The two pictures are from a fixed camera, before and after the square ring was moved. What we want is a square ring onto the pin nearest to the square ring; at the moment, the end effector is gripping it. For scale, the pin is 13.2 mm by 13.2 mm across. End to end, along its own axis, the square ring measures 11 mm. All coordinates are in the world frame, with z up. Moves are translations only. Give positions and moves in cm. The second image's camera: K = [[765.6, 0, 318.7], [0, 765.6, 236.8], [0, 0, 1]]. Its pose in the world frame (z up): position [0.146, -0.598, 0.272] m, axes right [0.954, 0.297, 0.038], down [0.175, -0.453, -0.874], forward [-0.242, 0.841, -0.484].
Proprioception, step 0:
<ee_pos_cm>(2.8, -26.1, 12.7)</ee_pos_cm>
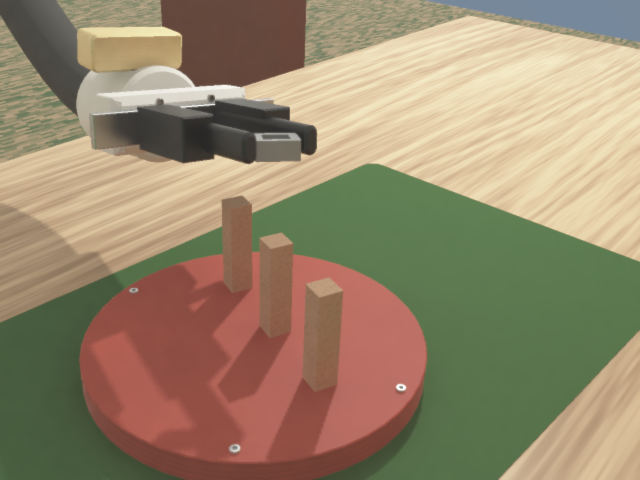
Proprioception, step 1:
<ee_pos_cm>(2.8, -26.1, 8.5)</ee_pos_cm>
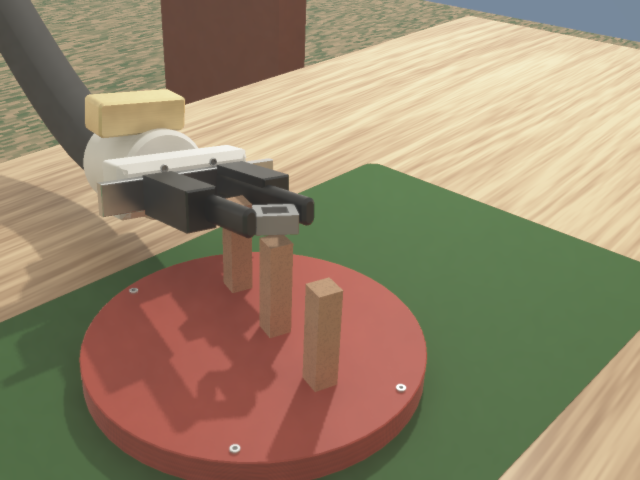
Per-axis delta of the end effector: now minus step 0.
(0.0, 0.0, -4.2)
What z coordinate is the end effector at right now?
8.5 cm
